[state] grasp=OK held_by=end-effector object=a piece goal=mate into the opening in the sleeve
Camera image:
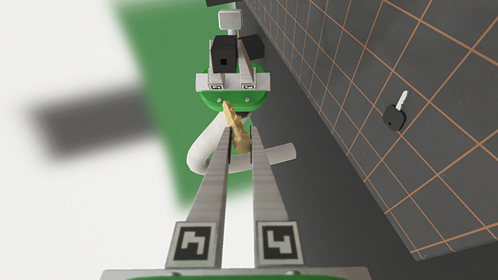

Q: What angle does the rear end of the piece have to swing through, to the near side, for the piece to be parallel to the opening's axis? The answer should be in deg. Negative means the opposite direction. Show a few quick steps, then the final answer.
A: Tip at (225, 103)
50 mm back along its center line: (239, 137)
If it were straight, that would be at (219, 145)
The difference has a component of 9.5 px to the near side
At about 1.18 px/mm, that's 9.5 / 1.18 = 8.1 mm
Its rear end leans asin(8.1 / 50) = 9° that way, so its tip points to the far side
Answer: -9

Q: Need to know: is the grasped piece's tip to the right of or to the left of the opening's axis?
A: Right

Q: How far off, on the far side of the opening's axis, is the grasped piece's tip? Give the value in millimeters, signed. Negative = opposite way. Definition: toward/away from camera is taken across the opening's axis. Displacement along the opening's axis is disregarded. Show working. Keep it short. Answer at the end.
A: Tip at (225, 103), opening at (223, 62)
Gap along the axis ≈ 6.5 mm
Pushed straight in, it lands at (226, 99)
Its miss has a component of 35.8 px to the far side
Scale that way ≈ 1.17 px/mm
Offset = 35.8 / 1.17 = 30.6 mm
Answer: 30.6

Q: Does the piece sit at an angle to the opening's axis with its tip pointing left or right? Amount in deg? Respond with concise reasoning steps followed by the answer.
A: Tip at (225, 103)
50 mm back along its center line: (239, 137)
If it were straight, that would be at (219, 145)
The difference has a component of 18.0 px right
At about 1.59 px/mm, that's 18.0 / 1.59 = 11.3 mm
Its rear end leans asin(11.3 / 50) = 13° that way, so its tip points left
Answer: Left, 13°

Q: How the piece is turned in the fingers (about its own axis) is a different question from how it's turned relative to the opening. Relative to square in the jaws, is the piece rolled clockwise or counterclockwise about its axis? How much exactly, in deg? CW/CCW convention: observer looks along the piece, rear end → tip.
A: Hard to tell from this view: probably between 43° clockwise and 3° clockwise. I'd look again from closer, or from another side.
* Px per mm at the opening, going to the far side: 1.3
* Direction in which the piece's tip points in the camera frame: [-0.26, -0.56, 0.79]
